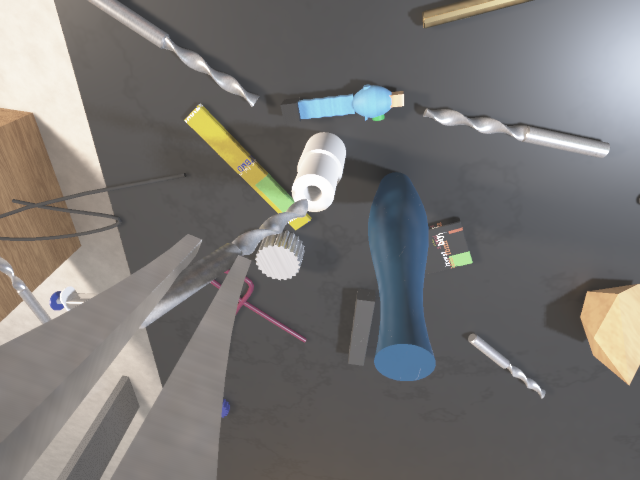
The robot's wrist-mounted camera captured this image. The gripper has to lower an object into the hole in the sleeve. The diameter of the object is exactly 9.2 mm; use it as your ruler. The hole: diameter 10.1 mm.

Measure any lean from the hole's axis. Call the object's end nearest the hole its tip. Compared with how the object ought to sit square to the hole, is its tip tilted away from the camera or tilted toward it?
Away from the camera
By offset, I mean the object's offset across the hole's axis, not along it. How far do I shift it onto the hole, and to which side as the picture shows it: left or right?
2.0 mm to the right
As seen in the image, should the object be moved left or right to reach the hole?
Right
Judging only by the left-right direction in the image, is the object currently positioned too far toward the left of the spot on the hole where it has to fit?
Yes
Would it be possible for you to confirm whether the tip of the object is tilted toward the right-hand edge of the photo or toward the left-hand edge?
It is tilted toward the right-hand edge.
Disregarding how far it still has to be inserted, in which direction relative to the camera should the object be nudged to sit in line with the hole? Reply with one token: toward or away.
toward
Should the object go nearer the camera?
Yes
